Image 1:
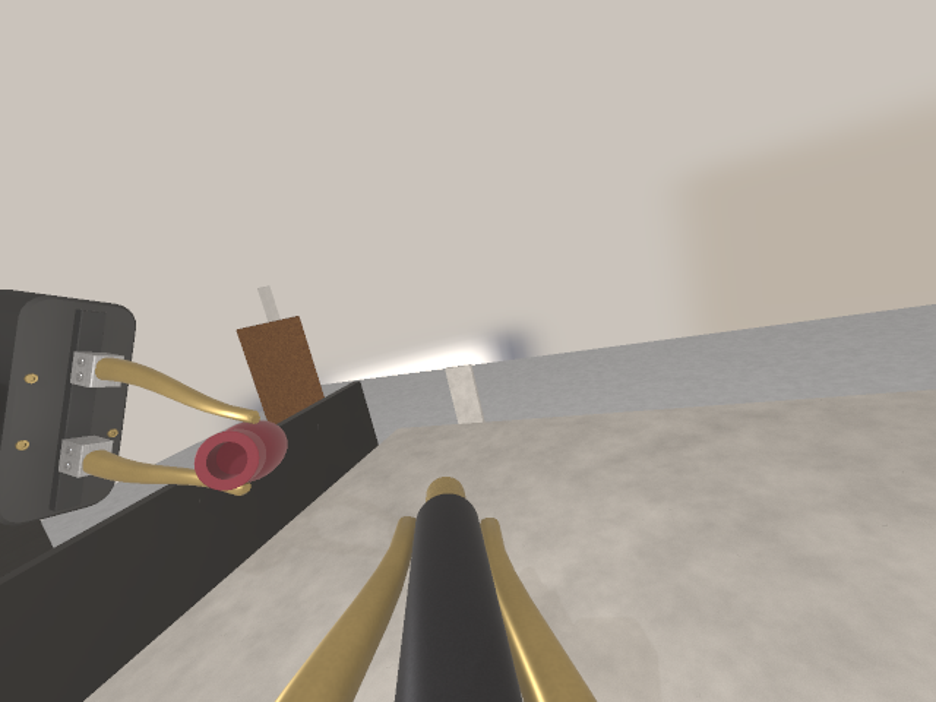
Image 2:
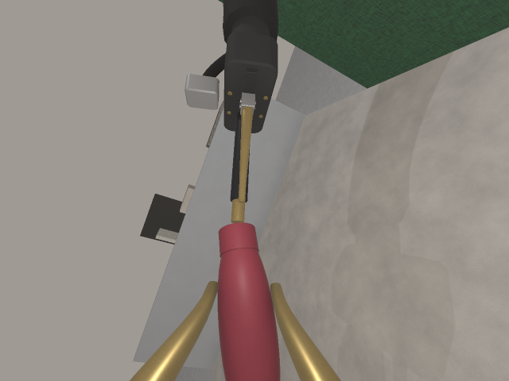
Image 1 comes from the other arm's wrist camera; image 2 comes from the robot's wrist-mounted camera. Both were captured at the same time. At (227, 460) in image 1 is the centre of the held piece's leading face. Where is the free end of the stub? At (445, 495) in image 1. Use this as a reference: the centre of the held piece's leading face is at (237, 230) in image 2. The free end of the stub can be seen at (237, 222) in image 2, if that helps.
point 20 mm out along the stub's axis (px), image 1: (444, 477)
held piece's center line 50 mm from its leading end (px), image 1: (255, 448)
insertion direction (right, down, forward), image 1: [0.08, 0.01, -1.00]
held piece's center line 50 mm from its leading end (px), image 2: (247, 324)
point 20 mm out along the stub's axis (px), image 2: (236, 242)
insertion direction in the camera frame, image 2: [0.03, -0.93, 0.38]
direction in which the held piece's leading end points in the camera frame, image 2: [-0.14, -0.84, 0.53]
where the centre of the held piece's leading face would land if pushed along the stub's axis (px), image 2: (239, 191)
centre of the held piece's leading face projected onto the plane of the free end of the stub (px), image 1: (187, 482)
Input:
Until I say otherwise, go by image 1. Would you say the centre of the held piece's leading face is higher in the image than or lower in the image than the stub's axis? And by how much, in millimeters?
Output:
higher, 6.6 mm
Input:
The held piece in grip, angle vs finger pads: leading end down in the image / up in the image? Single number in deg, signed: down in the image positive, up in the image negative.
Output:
-9
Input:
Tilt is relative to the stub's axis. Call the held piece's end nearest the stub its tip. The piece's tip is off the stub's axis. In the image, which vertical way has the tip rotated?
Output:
Up
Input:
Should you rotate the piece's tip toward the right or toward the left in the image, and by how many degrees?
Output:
Toward the left, 12°
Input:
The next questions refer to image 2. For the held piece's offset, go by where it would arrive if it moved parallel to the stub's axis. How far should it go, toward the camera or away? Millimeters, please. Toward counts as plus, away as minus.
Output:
-83.8 mm
